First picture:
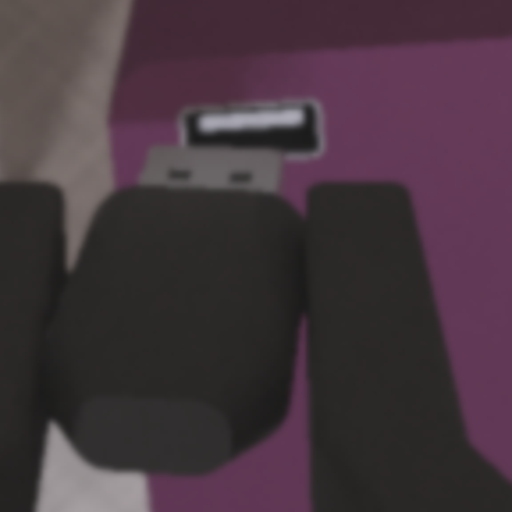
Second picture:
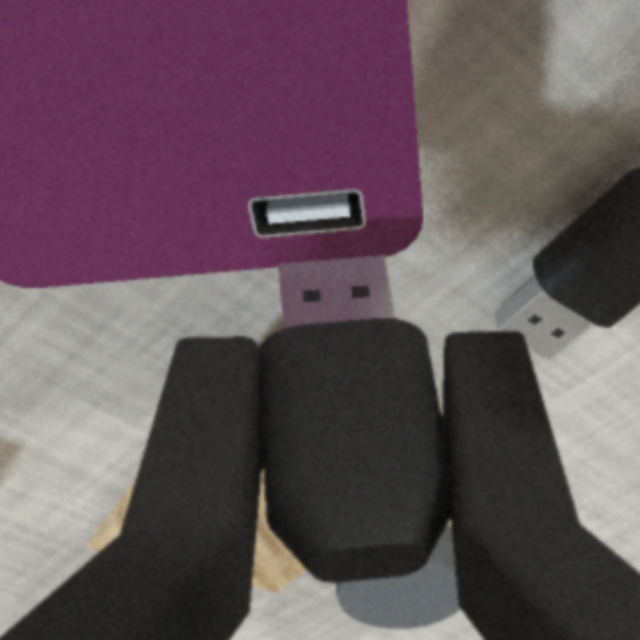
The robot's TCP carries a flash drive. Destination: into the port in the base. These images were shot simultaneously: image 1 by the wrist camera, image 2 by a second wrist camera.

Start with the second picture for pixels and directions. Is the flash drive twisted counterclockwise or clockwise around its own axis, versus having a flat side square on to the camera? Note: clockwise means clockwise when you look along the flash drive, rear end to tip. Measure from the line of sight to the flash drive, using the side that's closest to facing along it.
clockwise

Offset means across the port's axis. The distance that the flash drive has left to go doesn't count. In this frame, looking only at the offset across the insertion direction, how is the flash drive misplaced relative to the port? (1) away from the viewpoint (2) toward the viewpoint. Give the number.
1

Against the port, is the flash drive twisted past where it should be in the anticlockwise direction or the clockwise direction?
clockwise

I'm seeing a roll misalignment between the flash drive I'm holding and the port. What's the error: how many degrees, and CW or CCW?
5° CW

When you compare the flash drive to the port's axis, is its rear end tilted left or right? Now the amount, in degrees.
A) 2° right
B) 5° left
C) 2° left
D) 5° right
D

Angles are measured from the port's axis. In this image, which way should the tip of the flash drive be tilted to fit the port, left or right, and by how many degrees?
Right, 5 degrees

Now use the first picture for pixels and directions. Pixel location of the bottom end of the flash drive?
(217, 169)

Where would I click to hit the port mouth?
(251, 132)

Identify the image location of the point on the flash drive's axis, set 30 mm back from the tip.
(169, 360)

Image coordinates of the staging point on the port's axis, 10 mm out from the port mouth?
(249, 184)

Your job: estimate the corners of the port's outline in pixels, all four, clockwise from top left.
(182, 111), (316, 102), (320, 153), (187, 161)

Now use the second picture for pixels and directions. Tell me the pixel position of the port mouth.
(307, 213)

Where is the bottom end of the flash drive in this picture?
(332, 273)

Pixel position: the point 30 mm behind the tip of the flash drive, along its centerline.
(359, 485)

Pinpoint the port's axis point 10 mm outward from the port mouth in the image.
(306, 272)

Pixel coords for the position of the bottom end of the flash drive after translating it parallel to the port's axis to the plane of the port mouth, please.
(332, 219)

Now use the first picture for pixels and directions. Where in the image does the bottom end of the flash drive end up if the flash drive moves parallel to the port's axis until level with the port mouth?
(221, 123)
